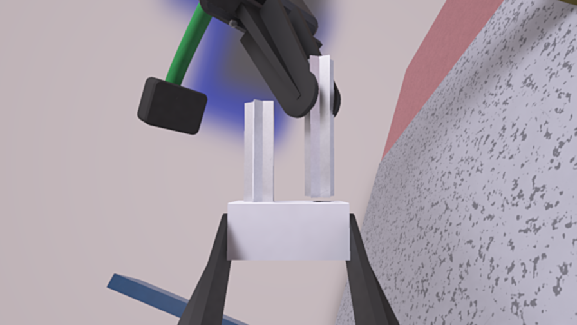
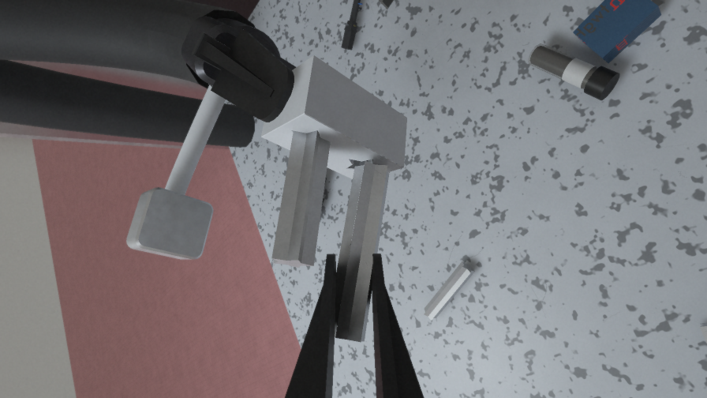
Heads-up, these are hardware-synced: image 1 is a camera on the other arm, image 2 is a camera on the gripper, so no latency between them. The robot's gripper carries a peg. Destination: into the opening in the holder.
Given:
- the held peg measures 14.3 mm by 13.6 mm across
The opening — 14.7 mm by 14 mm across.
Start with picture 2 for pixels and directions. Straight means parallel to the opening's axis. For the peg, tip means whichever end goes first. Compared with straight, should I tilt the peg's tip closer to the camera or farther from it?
Farther from the camera.
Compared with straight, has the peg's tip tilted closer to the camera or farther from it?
Closer to the camera.
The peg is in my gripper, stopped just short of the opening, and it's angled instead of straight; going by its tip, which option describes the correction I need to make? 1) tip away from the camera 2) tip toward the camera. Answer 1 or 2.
1
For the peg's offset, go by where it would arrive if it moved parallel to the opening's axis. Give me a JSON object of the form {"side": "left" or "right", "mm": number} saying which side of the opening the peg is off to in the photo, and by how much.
{"side": "right", "mm": 4.0}
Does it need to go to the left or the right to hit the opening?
left
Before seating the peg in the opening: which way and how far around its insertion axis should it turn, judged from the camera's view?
counterclockwise 20°
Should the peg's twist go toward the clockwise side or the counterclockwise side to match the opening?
counterclockwise
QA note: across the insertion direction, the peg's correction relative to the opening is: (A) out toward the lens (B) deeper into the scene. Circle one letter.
B
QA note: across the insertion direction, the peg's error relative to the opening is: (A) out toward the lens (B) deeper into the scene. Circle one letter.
A
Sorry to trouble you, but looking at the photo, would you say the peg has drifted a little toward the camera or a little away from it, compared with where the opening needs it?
toward
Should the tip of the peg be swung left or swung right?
It should be swung left.
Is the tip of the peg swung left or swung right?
It's swung right.
